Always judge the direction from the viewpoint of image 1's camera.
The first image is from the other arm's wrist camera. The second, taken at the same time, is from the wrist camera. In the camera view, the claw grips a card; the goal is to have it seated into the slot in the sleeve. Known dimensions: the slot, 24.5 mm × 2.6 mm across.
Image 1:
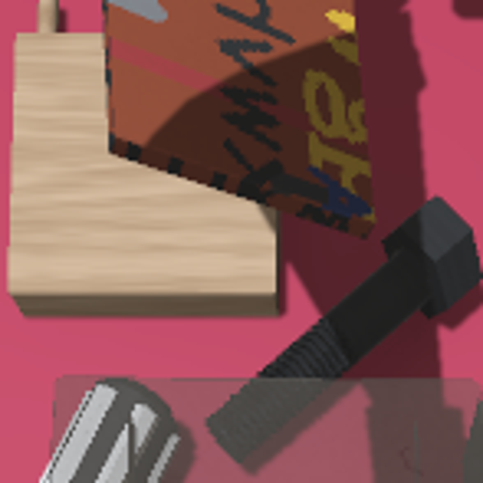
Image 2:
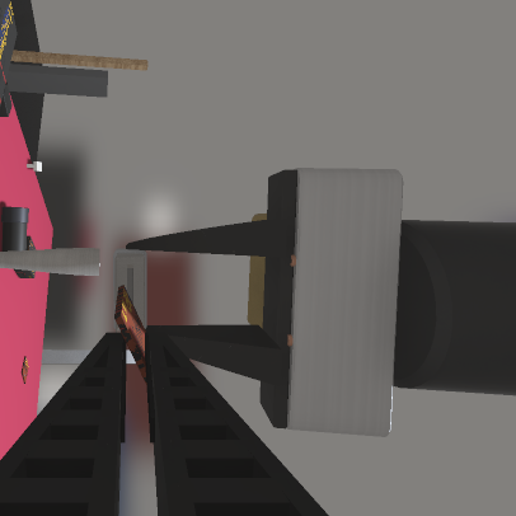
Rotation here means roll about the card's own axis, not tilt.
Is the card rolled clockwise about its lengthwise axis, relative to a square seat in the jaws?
Yes
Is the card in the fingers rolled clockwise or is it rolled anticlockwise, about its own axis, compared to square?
Clockwise
